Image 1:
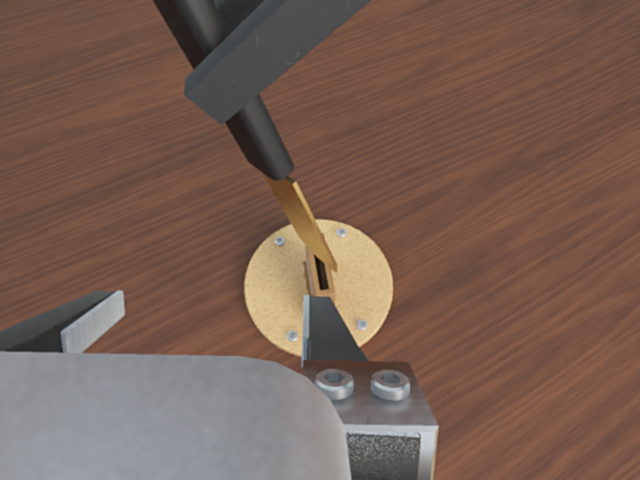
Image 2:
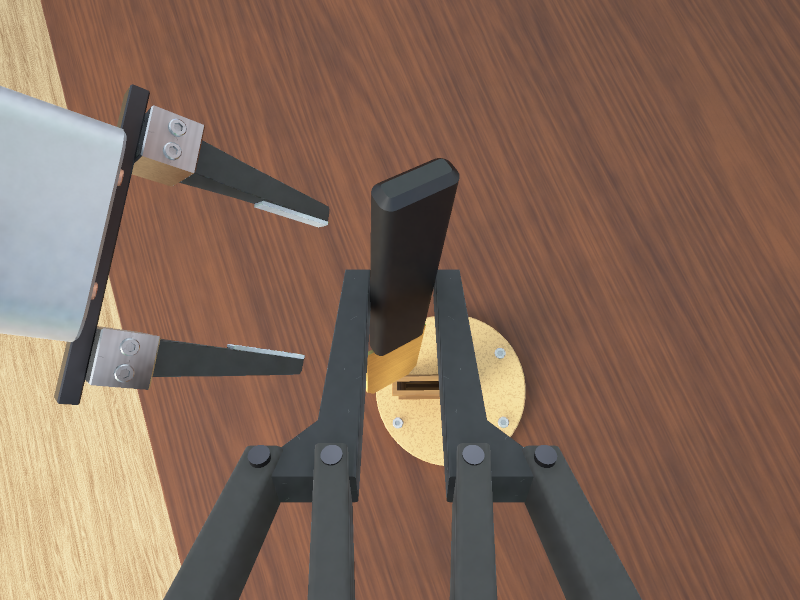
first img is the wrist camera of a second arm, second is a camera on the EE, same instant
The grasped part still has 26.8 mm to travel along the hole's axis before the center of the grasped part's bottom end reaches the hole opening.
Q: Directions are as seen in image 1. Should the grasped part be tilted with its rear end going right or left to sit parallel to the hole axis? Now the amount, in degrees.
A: 18.5 deg right
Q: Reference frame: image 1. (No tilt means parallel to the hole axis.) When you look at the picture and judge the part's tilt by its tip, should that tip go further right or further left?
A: The tip should go further left.
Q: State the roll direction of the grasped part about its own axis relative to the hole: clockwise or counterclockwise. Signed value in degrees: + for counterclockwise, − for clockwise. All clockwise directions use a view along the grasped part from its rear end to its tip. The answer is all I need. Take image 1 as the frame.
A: 31.1
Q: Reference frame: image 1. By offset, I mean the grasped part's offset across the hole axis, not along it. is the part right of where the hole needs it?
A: yes
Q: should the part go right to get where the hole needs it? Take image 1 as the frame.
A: no
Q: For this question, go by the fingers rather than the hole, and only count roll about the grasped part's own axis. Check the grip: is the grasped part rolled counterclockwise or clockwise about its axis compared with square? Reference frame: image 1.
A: Counterclockwise
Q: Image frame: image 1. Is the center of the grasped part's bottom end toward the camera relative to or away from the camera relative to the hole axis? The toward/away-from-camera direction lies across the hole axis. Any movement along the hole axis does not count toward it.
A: Toward
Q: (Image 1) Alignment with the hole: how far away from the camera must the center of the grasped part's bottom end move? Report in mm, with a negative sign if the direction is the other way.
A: 12.4
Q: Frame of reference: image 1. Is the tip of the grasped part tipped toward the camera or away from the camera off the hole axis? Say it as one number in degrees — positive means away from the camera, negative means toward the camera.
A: -9.6
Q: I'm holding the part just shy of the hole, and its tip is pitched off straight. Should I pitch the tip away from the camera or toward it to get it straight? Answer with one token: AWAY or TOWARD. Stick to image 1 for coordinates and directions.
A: AWAY
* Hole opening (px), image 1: (319, 263)
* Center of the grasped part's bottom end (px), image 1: (323, 260)
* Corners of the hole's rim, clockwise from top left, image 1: (310, 238), (319, 237), (329, 289), (319, 290)
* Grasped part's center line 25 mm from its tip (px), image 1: (301, 221)
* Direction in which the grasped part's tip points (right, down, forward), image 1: [0.31, 0.61, 0.73]
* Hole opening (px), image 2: (424, 385)
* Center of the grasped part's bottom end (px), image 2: (390, 383)
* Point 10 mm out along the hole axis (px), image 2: (422, 385)
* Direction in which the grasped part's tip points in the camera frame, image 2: [-0.06, 0.46, 0.88]
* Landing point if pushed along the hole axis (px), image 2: (400, 384)
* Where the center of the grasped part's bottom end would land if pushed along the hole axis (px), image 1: (322, 287)
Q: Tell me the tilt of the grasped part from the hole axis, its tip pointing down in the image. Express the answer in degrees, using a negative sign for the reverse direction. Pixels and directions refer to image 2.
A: 16.8
